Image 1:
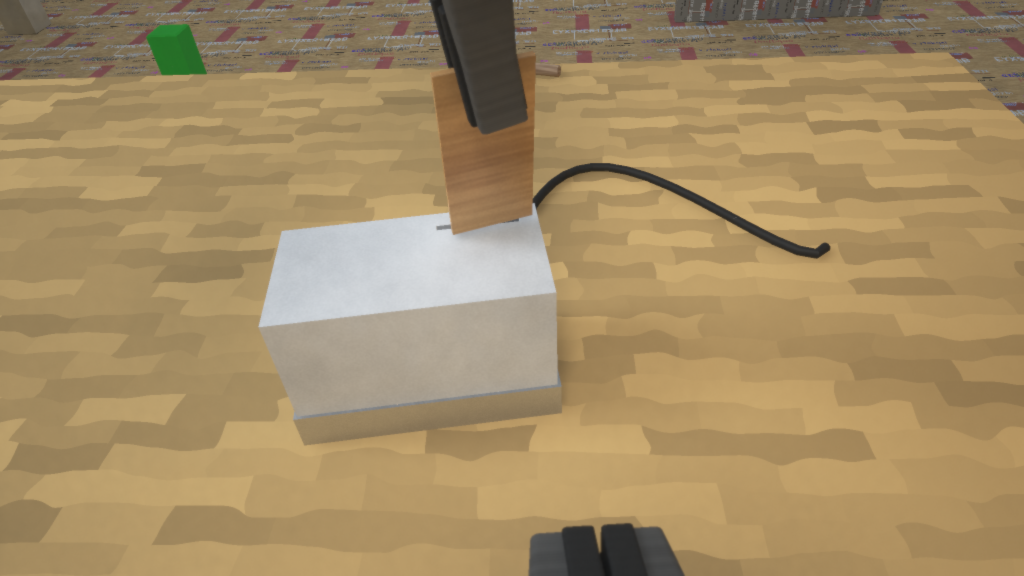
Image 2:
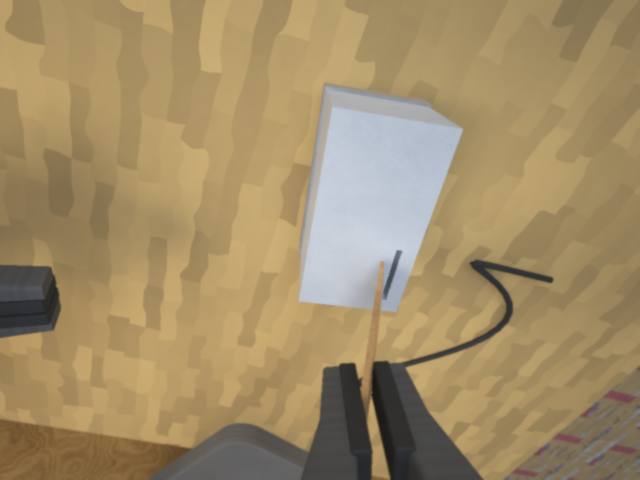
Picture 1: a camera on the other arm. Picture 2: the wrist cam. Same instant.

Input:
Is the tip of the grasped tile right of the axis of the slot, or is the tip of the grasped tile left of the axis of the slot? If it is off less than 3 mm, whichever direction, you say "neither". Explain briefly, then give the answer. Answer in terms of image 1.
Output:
Leading end at [492, 223], slot at [478, 223]
Gap along the axis ≈ 2.3 mm
Pushed straight in, it lands at [492, 228]
Its miss has a component of 13.9 px right
Scale that way ≈ 2.88 px/mm
Offset = 13.9 / 2.88 = 4.8 mm
=> Right
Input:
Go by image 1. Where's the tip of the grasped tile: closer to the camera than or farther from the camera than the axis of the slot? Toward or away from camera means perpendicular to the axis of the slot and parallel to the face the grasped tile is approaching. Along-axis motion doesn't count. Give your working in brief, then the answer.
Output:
Image 1: leading end at [492, 223], slot at [478, 223]
Image 2: leading end at [380, 286], slot at [391, 276]
Let g be the gap along the axis, d the offset away from image 1's camera, and s the offset to the right in image 1
s ≈ 4.8 mm
In image 1 it looks -0.5 mm out along the axis: 0.81 g + 0.58 d - 0.01 s = -0.5
In image 2 it looks -6.0 mm across the axis (right is positive): 0.86 d - 0.51 s = -6.0
Solving: g = 2.4 mm, d = -4.1 mm
=> Closer
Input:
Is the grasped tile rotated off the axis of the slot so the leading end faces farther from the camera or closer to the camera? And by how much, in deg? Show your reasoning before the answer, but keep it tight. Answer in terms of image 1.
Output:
If it were straight, the grasped tile would be seen about 54° from end-on
It's seen about 40° from end-on
Its back end leans 54 - 40 = 14° closer to the camera, so its leading end points farther from the camera
=> 14° farther
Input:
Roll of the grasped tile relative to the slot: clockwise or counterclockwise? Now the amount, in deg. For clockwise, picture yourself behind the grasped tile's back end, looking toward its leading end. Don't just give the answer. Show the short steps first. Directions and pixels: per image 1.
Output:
Across its leading end, its midline runs from [452, 233] to [531, 213]
Matched to the slot, that would run from [450, 227] to [533, 219]
So it's rolled about 11° counterclockwise
=> 11° counterclockwise
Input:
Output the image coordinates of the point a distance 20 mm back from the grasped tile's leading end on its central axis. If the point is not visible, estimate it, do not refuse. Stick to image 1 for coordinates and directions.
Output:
[490, 182]
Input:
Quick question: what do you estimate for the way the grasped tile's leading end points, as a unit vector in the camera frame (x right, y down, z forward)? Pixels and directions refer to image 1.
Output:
[0.01, 0.56, 0.83]
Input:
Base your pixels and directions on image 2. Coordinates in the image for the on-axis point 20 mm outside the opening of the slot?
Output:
[400, 305]
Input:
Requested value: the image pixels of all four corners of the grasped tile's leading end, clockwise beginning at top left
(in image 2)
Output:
[380, 260], [384, 261], [381, 310], [376, 309]
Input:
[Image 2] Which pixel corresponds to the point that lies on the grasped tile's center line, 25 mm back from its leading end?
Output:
[375, 323]
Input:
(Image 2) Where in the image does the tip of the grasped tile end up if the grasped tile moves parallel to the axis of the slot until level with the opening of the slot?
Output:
[379, 283]
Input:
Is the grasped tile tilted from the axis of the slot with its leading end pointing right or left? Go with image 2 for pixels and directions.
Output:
Right
